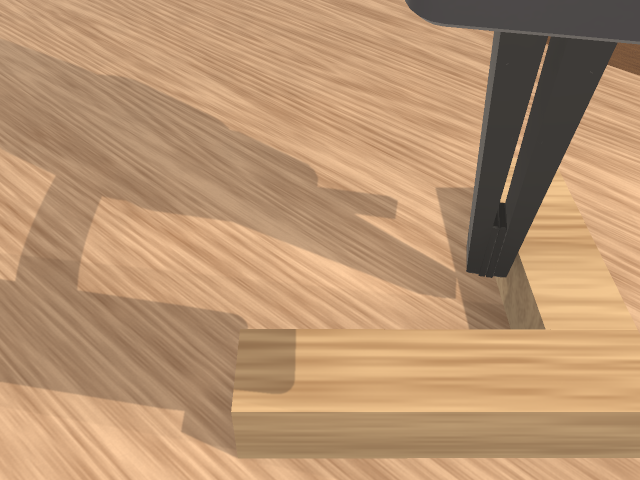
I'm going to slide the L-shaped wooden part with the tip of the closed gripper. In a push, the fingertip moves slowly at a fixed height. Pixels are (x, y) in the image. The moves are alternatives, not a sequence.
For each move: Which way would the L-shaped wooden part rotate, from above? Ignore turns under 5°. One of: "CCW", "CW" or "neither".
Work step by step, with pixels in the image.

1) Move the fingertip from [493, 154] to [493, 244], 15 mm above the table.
Center of mass: [488, 327]
Looking along the push, its line passes 1 mm left of the center of mass.
That leaves almost no lever to turn it.
Answer: neither

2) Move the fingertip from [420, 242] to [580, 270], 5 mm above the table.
Center of mass: [488, 327]
Looking along the push, its line passes 43 mm left of the center of mass.
Pushing on the left turns it clockwise.
Answer: CW

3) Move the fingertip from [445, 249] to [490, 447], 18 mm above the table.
Center of mass: [488, 327]
Looking along the push, its line passes 10 mm right of the center of mass.
Pushing on the right turns it counterclockwise.
Answer: CCW

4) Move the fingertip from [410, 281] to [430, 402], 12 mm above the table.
Center of mass: [488, 327]
Looking along the push, its line passes 23 mm right of the center of mass.
Pushing on the right turns it counterclockwise.
Answer: CCW

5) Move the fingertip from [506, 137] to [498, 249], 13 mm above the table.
Center of mass: [488, 327]
Looking along the push, its line passes 1 mm left of the center of mass.
That leaves almost no lever to turn it.
Answer: neither
